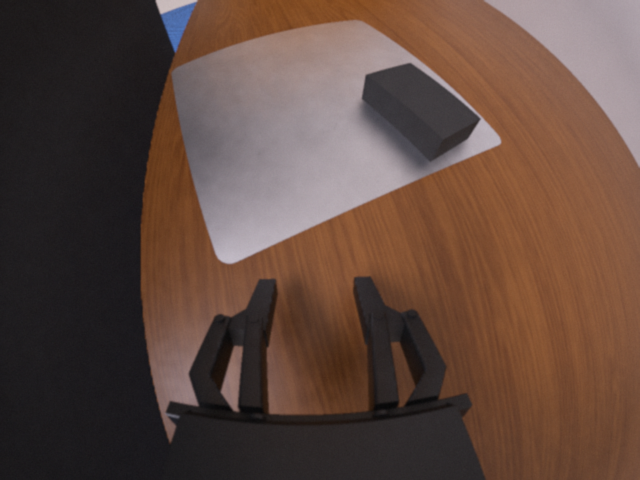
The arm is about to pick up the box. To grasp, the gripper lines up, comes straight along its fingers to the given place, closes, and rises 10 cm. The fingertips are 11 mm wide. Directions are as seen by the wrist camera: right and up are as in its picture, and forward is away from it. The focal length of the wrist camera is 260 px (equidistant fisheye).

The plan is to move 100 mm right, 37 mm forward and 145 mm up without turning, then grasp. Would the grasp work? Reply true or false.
false

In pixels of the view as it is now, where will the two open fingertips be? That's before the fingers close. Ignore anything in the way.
[416, 89] and [459, 96]

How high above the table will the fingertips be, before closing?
43 mm

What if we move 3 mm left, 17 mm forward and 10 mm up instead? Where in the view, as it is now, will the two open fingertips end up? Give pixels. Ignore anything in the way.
[276, 265] and [344, 263]

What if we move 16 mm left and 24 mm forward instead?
[258, 279] and [322, 278]

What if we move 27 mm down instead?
[278, 333] and [352, 331]

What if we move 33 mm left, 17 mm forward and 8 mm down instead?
[230, 293] and [294, 293]

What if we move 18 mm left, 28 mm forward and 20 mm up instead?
[257, 247] and [320, 246]

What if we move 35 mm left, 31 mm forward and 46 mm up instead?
[234, 209] and [294, 207]

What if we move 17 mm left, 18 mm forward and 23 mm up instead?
[254, 244] and [322, 242]

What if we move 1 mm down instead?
[277, 288] and [353, 286]
